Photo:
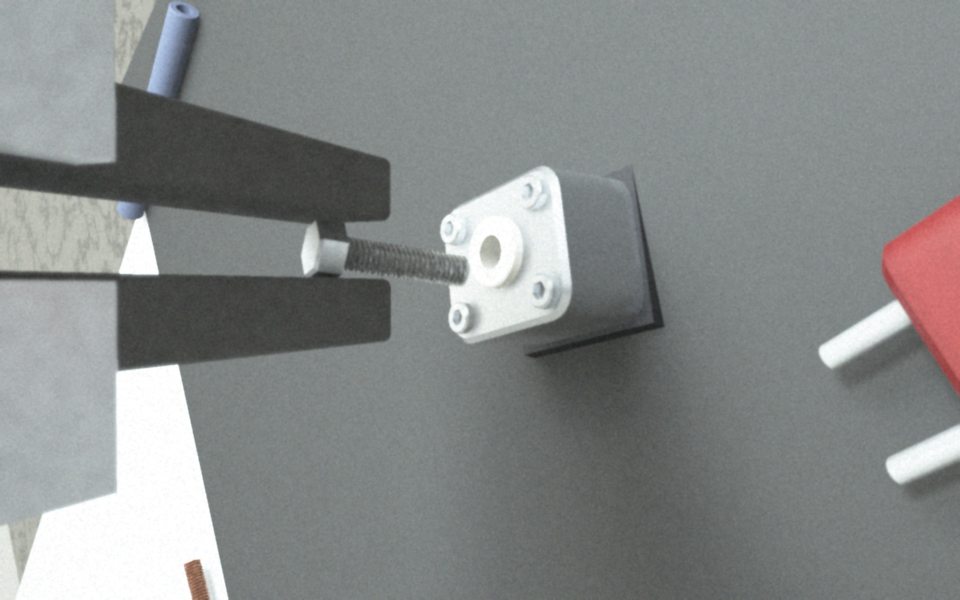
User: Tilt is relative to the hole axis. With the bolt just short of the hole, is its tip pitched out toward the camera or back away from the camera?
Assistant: Out toward the camera

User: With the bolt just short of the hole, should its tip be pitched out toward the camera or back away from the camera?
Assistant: Back away from the camera

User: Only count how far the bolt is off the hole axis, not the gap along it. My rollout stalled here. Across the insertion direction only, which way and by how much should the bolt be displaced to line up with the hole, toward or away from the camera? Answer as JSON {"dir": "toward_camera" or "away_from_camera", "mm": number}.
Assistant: {"dir": "away_from_camera", "mm": 7.8}

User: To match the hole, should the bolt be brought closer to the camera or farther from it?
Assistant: Farther

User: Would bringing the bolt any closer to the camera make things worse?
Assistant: Yes

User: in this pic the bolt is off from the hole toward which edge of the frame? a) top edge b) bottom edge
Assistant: b

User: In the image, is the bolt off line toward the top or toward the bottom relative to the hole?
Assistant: Toward the bottom

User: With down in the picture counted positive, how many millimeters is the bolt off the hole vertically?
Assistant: 4.2 mm

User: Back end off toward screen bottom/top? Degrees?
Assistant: Toward screen top, 4°

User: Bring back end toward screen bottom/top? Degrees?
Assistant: Toward screen bottom, 4°

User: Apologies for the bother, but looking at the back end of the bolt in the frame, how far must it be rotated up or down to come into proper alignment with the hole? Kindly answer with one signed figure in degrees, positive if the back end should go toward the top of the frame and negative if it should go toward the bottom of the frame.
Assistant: -4°
